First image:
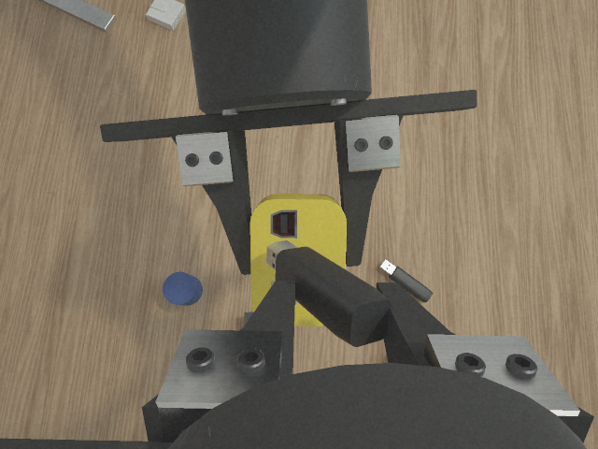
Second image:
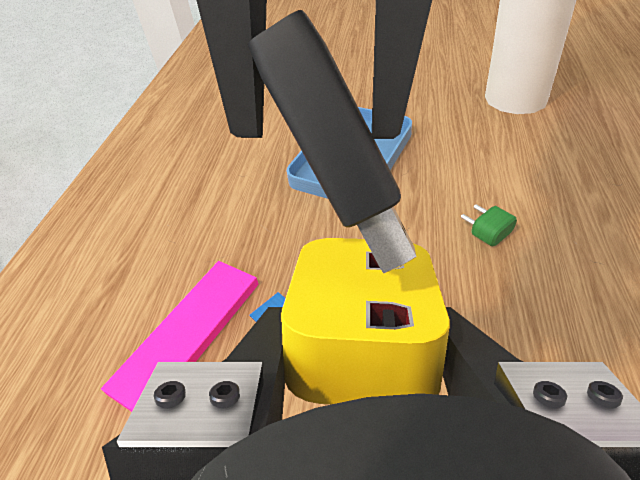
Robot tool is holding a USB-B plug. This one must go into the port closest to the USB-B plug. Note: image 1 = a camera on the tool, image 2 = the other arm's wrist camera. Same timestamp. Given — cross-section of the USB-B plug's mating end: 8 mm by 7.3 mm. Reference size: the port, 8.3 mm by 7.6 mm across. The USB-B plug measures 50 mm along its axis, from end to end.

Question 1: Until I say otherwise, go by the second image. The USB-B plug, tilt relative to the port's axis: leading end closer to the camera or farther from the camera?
closer
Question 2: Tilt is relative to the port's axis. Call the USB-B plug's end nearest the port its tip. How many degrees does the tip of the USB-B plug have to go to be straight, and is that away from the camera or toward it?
2.8°, away from the camera
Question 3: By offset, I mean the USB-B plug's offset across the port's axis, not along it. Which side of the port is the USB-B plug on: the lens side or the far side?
the far side
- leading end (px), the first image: [276, 253]
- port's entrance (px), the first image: [283, 224]
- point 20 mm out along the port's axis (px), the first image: [280, 237]
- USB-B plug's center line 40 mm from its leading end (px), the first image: [346, 304]
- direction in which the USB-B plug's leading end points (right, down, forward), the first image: [-0.48, -0.26, 0.84]
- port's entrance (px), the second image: [389, 315]
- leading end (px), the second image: [399, 259]
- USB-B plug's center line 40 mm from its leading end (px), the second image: [304, 80]
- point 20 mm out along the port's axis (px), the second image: [396, 221]
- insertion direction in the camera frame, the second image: [0.00, 0.91, 0.40]
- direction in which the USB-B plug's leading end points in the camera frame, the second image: [0.48, 0.85, 0.23]
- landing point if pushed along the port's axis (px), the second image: [396, 294]
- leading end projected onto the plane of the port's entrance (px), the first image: [278, 246]
